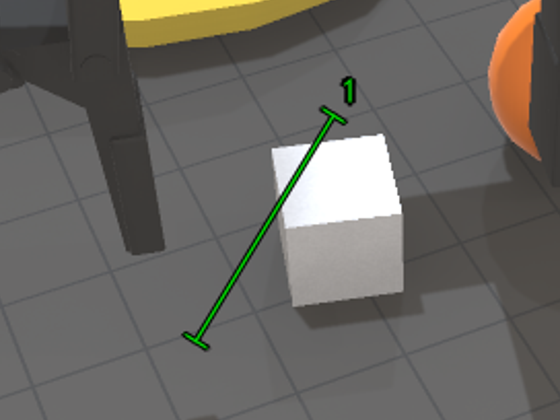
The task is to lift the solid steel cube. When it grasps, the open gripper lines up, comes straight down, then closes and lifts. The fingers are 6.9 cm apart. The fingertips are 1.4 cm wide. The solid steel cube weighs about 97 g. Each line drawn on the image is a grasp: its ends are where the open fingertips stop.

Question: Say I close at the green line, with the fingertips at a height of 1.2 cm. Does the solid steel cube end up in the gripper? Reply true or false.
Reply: false
